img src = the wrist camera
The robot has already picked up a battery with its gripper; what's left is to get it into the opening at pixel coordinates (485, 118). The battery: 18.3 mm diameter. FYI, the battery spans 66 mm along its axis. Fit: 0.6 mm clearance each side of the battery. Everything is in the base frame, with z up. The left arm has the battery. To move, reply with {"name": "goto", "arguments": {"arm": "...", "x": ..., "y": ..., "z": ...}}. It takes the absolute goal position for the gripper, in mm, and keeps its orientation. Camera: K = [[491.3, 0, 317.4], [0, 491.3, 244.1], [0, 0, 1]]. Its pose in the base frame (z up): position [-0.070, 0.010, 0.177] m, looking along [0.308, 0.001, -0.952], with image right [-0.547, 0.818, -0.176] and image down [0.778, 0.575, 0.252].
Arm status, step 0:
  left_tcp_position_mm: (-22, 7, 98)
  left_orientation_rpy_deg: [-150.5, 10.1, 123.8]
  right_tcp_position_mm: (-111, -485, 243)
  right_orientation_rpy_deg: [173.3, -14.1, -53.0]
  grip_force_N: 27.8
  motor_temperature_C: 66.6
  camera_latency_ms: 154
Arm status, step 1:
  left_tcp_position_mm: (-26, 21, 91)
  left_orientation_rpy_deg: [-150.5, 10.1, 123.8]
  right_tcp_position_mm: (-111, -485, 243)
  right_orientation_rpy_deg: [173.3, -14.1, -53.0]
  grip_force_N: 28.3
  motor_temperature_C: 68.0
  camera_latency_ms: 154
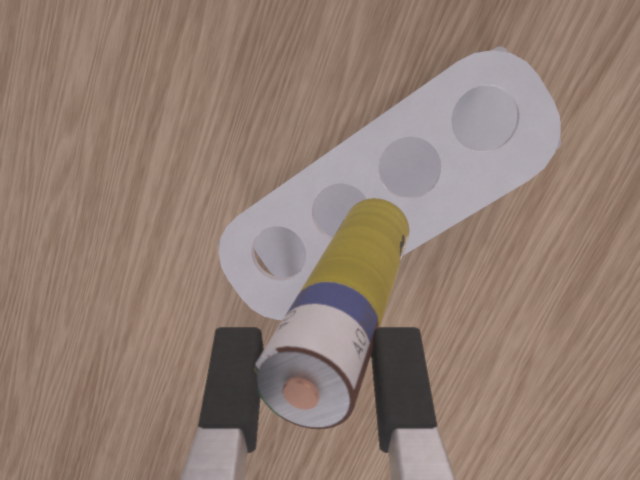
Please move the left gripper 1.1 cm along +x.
{"name": "goto", "arguments": {"arm": "left", "x": -15, "y": 21, "z": 91}}
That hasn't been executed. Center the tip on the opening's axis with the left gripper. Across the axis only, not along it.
{"name": "goto", "arguments": {"arm": "left", "x": -67, "y": 30, "z": 91}}
